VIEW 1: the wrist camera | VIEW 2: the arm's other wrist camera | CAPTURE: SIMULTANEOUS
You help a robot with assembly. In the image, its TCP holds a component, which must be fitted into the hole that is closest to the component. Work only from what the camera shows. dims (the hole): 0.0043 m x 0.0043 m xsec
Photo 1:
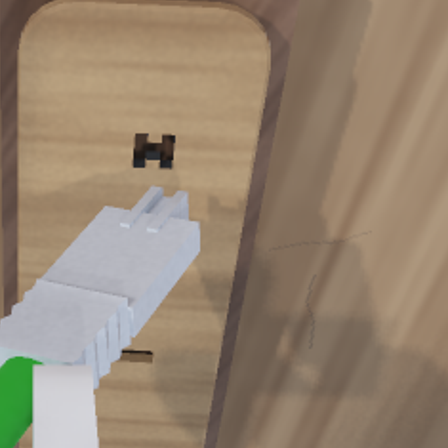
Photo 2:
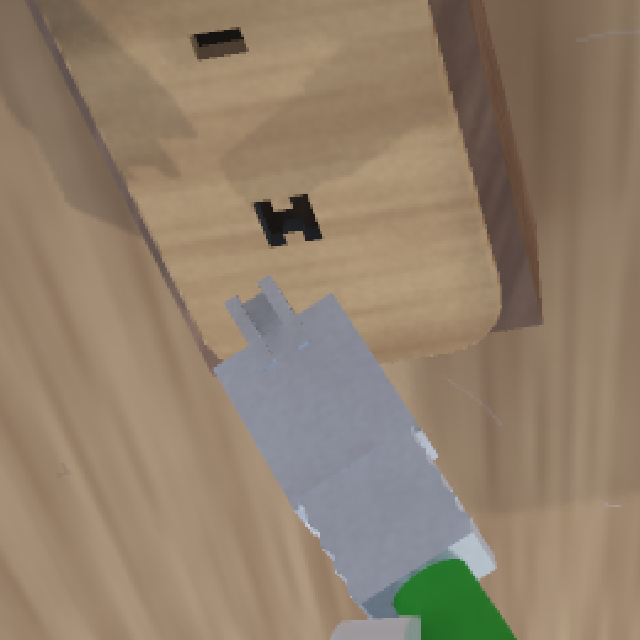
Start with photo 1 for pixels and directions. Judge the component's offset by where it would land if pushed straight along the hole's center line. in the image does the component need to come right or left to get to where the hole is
left
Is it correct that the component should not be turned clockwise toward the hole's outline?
No
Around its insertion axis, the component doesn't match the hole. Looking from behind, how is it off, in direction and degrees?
Counter-clockwise by 9°
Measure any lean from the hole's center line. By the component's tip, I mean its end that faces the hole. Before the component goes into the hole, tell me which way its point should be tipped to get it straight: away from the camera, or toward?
Toward
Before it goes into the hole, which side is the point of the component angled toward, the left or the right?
It's angled toward the right.
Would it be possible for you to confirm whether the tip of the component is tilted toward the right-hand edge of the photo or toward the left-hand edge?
It is tilted toward the right-hand edge.
